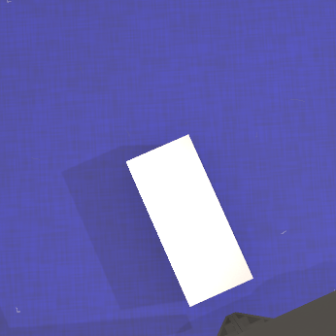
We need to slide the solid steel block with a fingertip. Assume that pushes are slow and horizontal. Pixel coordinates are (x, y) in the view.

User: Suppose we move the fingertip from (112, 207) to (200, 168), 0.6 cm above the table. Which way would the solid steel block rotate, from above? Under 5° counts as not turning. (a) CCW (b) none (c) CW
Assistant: c
